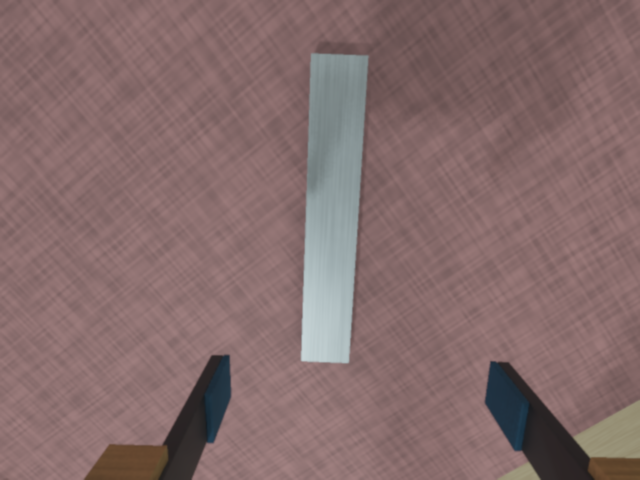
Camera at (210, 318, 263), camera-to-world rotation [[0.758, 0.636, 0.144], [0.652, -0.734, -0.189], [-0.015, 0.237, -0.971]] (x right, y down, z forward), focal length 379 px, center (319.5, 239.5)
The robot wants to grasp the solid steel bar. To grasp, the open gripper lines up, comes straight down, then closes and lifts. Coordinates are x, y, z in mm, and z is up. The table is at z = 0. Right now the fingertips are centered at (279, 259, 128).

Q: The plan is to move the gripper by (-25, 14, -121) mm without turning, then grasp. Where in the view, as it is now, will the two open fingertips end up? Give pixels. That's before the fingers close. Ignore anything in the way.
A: (256, 239) and (403, 242)

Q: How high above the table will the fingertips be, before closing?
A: 8 mm

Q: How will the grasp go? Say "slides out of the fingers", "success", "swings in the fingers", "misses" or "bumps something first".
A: success

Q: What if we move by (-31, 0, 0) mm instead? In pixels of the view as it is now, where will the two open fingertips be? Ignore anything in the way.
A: (168, 329) and (431, 335)
